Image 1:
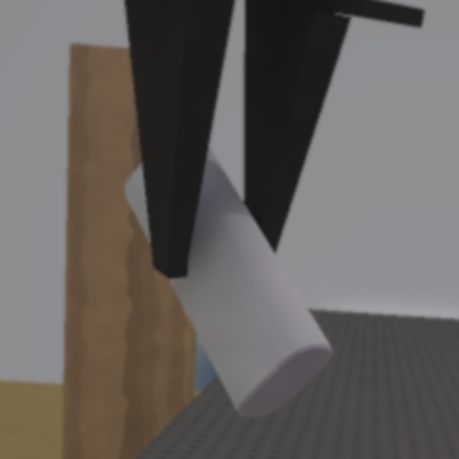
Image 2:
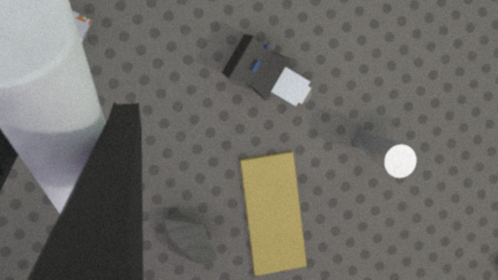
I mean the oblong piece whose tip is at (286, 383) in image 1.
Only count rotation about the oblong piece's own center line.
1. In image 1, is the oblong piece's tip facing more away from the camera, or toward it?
toward

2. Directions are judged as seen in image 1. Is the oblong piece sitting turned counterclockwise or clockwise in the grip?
clockwise
